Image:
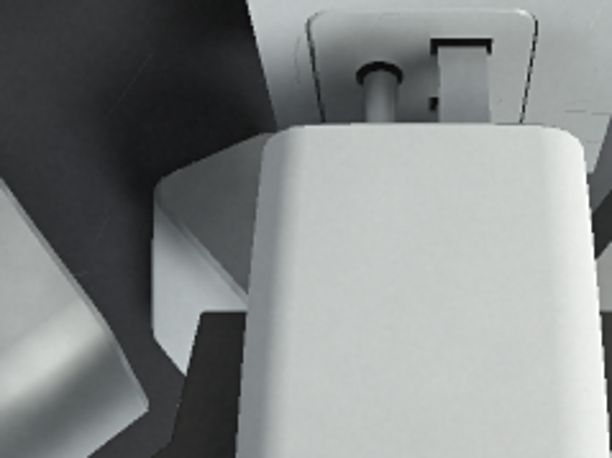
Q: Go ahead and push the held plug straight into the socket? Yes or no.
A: Yes. It's lined up and straight, so push it straight in.

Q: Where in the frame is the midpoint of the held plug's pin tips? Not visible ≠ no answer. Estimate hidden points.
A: (423, 78)

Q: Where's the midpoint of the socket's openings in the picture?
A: (422, 76)

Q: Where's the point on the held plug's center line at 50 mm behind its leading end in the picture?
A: (423, 432)

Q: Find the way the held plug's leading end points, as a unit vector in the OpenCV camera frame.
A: [0.00, -0.93, 0.36]

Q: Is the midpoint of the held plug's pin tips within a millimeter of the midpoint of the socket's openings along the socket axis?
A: yes

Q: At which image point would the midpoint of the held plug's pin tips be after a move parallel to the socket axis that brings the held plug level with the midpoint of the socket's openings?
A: (423, 77)
